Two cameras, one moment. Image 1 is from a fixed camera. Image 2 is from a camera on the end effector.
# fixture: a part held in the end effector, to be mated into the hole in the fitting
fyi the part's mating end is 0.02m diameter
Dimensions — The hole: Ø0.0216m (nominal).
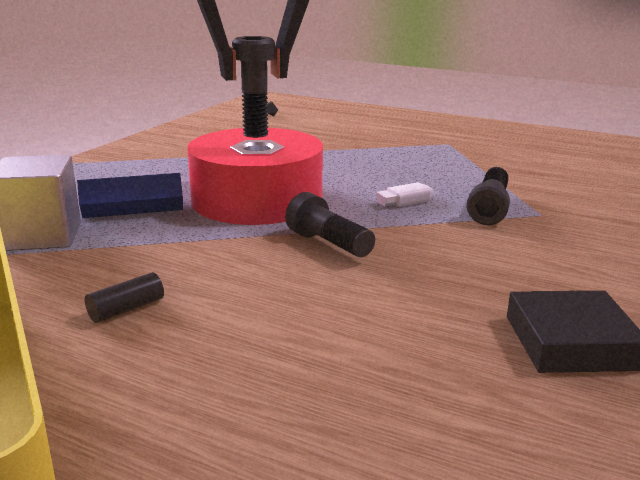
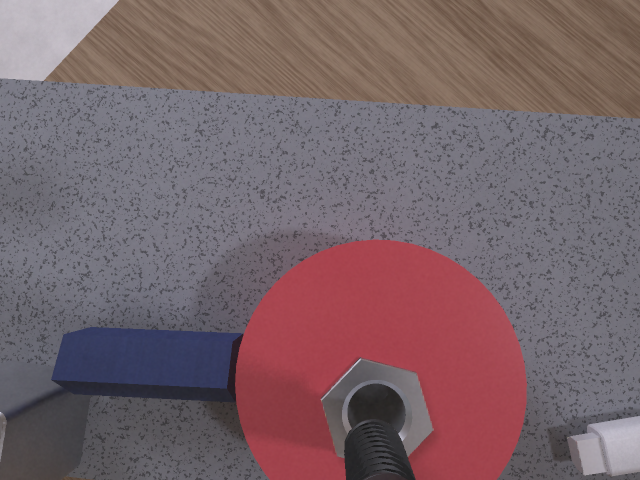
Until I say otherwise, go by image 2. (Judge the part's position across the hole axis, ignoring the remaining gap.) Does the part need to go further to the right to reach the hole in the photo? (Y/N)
Y
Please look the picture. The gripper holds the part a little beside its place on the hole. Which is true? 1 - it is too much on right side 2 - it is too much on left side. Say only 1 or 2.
2
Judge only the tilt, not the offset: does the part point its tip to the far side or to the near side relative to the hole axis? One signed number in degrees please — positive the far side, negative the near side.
0.0
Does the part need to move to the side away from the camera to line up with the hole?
No
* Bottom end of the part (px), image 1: (255, 134)
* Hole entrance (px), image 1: (257, 146)
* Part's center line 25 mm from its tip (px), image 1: (254, 102)
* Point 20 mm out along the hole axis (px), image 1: (256, 121)
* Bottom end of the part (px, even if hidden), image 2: (373, 447)
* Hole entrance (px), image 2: (376, 415)
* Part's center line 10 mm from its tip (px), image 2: (376, 463)
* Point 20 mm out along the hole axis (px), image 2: (383, 440)
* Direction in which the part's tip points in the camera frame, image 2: [0.04, 0.05, 1.00]
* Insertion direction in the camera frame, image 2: [0.05, 0.05, 1.00]
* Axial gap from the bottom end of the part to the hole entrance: 11.4 mm
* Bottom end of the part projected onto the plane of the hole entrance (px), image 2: (370, 432)
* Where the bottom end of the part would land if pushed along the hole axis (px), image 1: (256, 148)
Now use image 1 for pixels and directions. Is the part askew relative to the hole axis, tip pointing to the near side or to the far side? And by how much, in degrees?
0.1 deg to the near side
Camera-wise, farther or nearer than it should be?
Nearer
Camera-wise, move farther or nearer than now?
Farther
